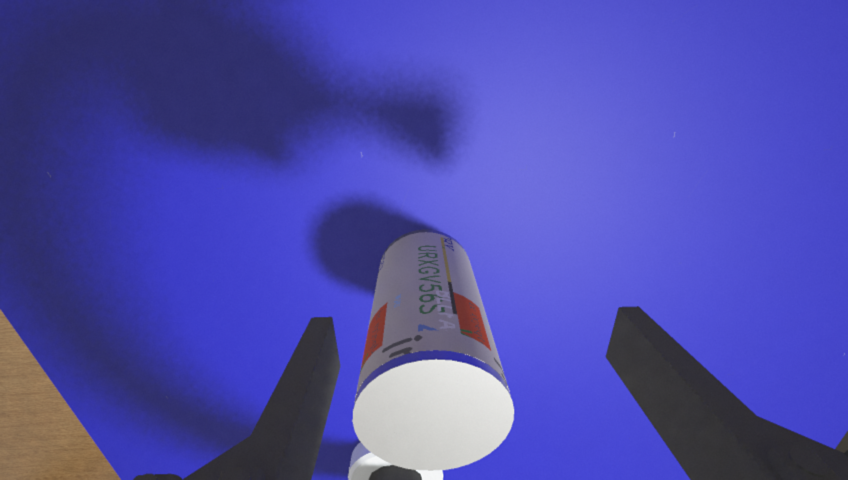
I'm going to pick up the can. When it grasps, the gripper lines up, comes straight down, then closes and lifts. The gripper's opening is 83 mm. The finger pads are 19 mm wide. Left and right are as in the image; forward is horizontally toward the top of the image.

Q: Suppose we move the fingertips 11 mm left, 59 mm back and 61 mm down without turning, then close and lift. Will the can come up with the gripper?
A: Yes.

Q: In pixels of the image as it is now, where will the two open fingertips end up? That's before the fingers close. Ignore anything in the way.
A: (351, 351) and (507, 345)

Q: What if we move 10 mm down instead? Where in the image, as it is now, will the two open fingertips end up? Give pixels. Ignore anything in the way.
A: (342, 322) and (596, 313)

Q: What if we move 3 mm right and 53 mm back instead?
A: (360, 456) and (585, 447)

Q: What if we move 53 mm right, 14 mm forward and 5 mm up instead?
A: (521, 313) and (820, 303)

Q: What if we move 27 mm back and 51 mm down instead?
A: (365, 312) and (541, 306)
